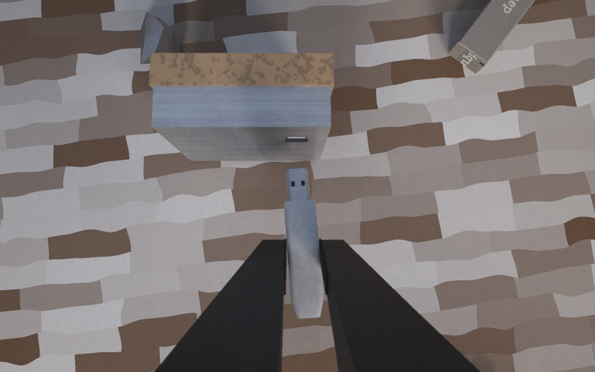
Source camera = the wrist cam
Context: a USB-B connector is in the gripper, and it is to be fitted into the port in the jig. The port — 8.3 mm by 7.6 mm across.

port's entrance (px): [296, 139]
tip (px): [296, 170]
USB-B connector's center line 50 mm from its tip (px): [308, 315]
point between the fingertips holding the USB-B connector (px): [302, 246]
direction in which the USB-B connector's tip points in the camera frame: [-0.08, -0.97, 0.23]
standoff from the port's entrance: 12 mm
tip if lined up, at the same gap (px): [296, 171]
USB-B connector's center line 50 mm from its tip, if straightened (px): [296, 314]
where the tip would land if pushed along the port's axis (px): [296, 138]

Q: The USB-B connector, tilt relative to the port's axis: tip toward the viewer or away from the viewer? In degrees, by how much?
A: away, 5.6 degrees

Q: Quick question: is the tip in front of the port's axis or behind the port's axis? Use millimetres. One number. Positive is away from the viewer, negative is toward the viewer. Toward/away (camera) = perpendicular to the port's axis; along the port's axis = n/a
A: -1

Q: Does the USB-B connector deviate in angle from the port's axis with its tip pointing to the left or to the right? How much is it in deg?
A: left, 4.4 degrees

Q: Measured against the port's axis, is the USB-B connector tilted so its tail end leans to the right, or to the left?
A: right
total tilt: 7.1 degrees
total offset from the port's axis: 1 mm
